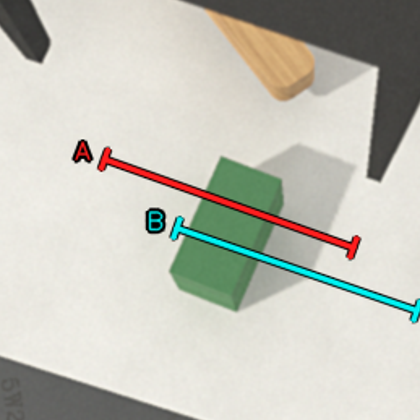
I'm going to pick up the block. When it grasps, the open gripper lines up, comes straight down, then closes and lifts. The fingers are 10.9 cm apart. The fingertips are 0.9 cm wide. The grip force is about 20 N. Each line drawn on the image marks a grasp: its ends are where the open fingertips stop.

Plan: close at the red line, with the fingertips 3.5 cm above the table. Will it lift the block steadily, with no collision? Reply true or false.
false
